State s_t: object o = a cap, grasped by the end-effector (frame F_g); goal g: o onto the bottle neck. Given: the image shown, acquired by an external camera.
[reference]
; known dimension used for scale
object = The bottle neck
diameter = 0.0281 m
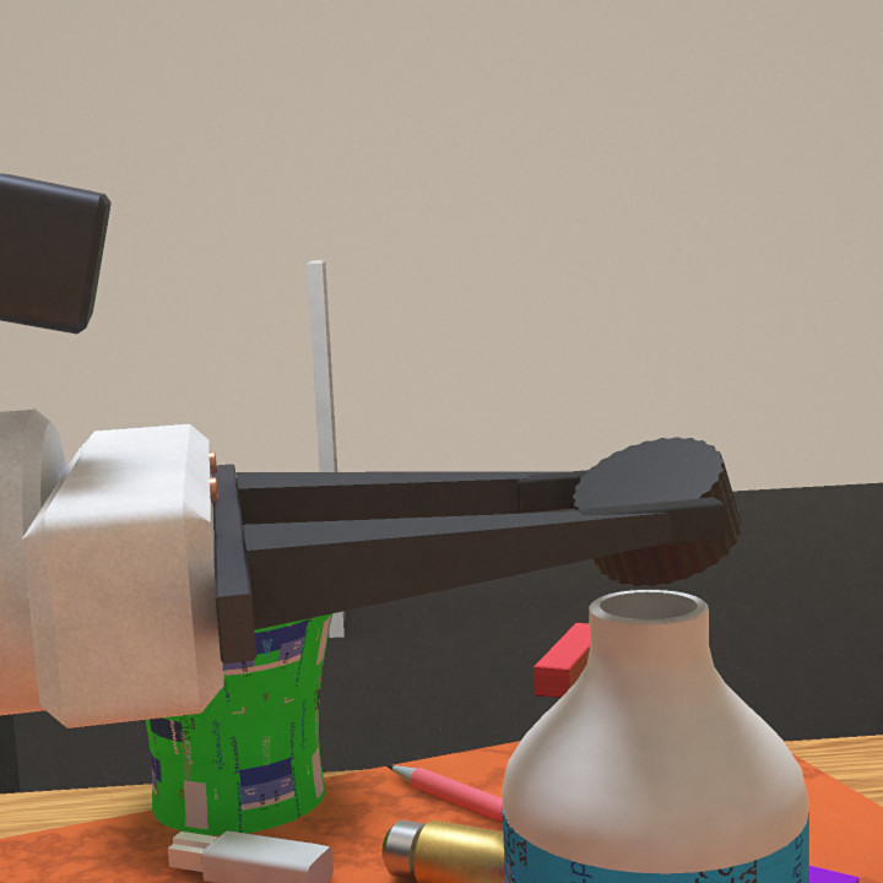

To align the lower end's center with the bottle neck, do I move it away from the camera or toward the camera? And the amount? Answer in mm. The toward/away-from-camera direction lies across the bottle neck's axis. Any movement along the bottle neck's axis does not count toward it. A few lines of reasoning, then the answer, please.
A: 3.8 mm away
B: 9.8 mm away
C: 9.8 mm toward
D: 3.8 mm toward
Lower end at (666, 539), bottle neck at (648, 605)
Gap along the axis ≈ 16.8 mm
Pushed straight on, it lands at (668, 609)
Its miss has a component of 4.6 px toward the camera
Scale that way ≈ 1.2 px/mm
Offset = 4.6 / 1.2 = 3.8 mm
Answer: A
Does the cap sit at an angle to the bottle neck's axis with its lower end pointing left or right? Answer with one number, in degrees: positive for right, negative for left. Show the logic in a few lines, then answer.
Lower end at (666, 539)
10 mm back along its center line: (655, 504)
If it were straight, that would be at (666, 497)
The difference has a component of 10.8 px left
At about 4.41 px/mm, that's 10.8 / 4.41 = 2.4 mm
Its back end leans asin(2.4 / 10) = 14° that way, so its lower end points right
Answer: 14
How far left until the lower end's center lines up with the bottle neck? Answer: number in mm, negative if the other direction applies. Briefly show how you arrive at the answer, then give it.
Lower end at (666, 539), bottle neck at (648, 605)
Gap along the axis ≈ 16.8 mm
Pushed straight on, it lands at (668, 609)
Its miss has a component of 19.8 px right
Scale that way ≈ 4.29 px/mm
Offset = 19.8 / 4.29 = 4.6 mm
Answer: 4.6
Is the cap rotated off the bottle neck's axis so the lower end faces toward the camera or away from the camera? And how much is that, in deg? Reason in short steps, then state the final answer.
If it were straight, the cap would be seen about 77° from end-on
It's seen about 57° from end-on
Its back end leans 77 - 57 = 20° toward the camera, so its lower end points away from the camera
Answer: Away, 20°
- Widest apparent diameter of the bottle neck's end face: 114 px
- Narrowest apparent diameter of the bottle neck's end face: 32 px
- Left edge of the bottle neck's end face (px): (591, 605)
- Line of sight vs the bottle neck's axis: 74°
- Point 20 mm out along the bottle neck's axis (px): (646, 522)
